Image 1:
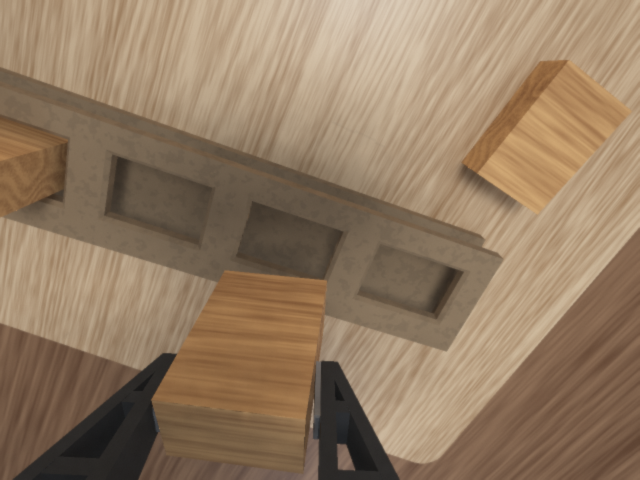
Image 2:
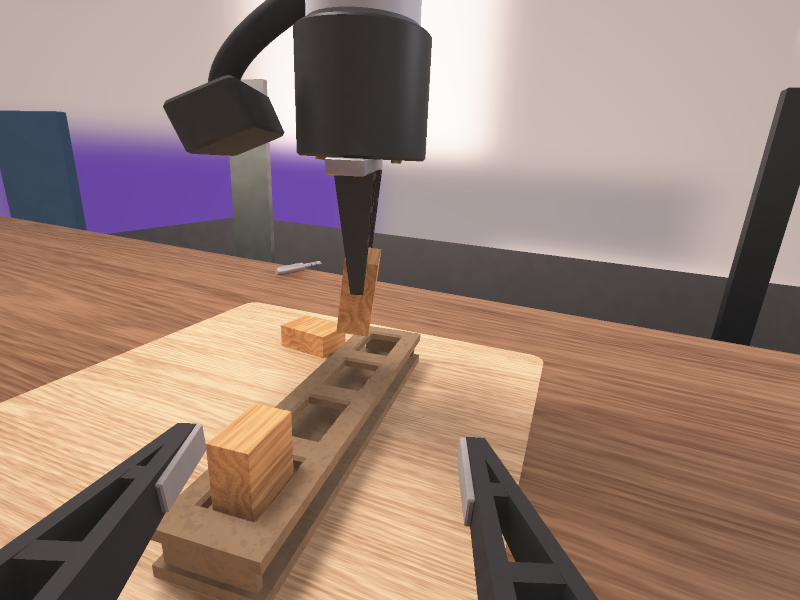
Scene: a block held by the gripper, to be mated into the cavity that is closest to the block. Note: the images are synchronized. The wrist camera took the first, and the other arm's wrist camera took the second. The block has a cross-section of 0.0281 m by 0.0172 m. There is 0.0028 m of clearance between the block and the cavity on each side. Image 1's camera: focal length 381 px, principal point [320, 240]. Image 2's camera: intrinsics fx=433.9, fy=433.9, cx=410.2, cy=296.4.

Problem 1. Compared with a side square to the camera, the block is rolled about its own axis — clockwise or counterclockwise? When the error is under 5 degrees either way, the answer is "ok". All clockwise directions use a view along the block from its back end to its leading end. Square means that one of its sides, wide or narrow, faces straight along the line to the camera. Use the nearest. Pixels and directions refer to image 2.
ok
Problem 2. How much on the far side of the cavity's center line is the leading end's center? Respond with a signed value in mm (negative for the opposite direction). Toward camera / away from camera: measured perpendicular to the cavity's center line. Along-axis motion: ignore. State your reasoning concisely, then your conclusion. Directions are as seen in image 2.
Image 2: leading end at [355, 323], cavity at [351, 372]
Image 1: leading end at [275, 300], cavity at [288, 246]
Let g be the gap along the axis, d the offset away from image 2's camera, and s the offset to the right in image 2
s ≈ 1.9 mm
In image 2 it looks 28.0 mm out along the axis: 0.88 g + 0.47 d = 28.0
In image 1 it looks -0.3 mm across the axis (right is positive): 0.96 d + 0.27 s = -0.3
Solving: g = 32.3 mm, d = -0.8 mm
Answer: -0.8
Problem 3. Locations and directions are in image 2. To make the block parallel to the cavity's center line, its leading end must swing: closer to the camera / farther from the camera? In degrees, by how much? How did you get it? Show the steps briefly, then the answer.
Leading end at [355, 323]
10 mm back along its center line: [357, 307]
If it were straight, that would be at [355, 306]
The difference has a component of 0.6 px closer to the camera
At about 0.58 px/mm, that's 0.6 / 0.58 = 1.0 mm
Its back end leans asin(1.0 / 10) = 6° that way, so its leading end points farther from the camera
Answer: closer, 6 degrees
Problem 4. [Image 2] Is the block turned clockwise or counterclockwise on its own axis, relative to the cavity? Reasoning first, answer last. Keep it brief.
Across its leading end, its midline runs from [340, 320] to [370, 325]
Matched to the cavity, that would run from [341, 319] to [369, 327]
So it's rolled about 17° counterclockwise
Answer: counterclockwise
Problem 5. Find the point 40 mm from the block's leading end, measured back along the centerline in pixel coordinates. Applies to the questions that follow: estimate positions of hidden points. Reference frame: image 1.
[233, 431]
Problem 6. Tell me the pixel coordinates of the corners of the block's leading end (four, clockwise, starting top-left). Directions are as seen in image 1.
[225, 270], [326, 280], [323, 328], [229, 317]
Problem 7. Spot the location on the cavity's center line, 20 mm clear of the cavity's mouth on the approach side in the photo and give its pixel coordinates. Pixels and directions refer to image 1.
[282, 273]
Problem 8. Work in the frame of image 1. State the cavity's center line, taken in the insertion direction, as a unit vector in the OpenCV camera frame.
[0.01, -0.41, 0.91]
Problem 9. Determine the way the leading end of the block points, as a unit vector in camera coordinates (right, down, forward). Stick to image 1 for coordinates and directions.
[0.11, -0.50, 0.86]
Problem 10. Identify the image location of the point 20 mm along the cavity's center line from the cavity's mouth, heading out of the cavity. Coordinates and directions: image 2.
[351, 341]
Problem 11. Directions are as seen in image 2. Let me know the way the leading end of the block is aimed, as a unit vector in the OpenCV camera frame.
[-0.16, 0.91, 0.38]
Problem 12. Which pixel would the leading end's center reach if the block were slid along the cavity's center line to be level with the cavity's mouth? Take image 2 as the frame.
[354, 373]
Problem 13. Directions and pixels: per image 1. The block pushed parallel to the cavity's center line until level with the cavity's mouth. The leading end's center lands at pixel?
[286, 251]
